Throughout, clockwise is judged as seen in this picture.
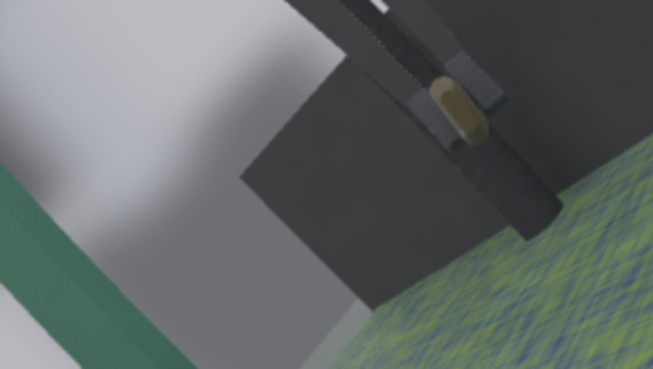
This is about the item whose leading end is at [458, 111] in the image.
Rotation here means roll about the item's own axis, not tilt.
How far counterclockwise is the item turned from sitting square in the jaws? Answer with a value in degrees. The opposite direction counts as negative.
-7
